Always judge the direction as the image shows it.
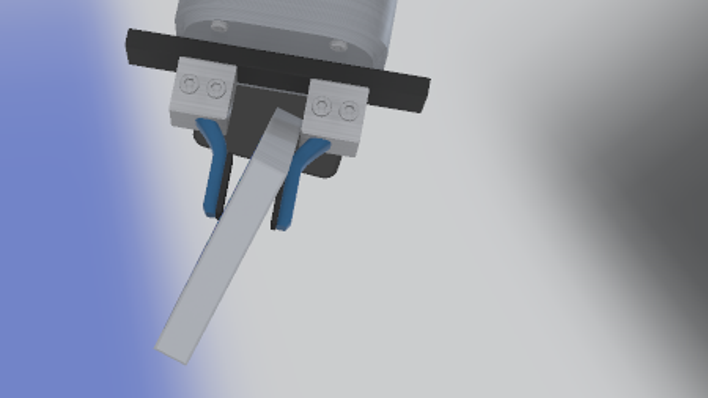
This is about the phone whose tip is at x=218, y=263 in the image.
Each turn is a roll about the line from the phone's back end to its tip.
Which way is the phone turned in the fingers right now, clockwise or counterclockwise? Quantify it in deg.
clockwise, 17 degrees
